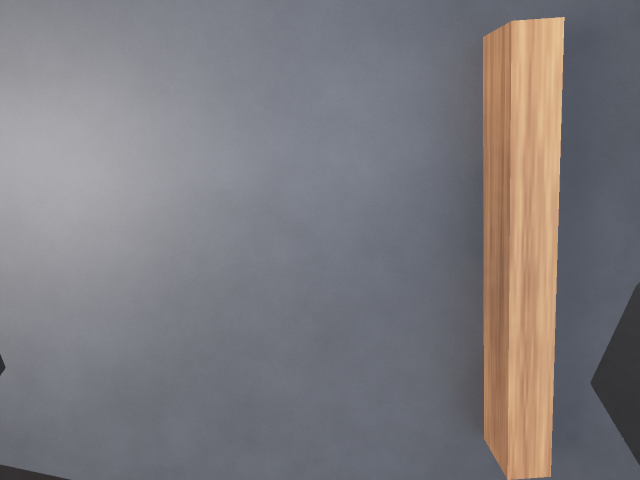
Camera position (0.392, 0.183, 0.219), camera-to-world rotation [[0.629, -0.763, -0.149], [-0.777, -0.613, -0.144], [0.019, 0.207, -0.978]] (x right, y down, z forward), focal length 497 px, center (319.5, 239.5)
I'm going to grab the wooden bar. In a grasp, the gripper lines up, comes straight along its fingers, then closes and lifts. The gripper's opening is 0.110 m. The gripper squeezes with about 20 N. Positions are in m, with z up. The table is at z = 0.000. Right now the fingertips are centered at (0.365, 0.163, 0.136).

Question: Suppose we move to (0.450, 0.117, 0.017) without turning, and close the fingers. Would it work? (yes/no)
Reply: yes
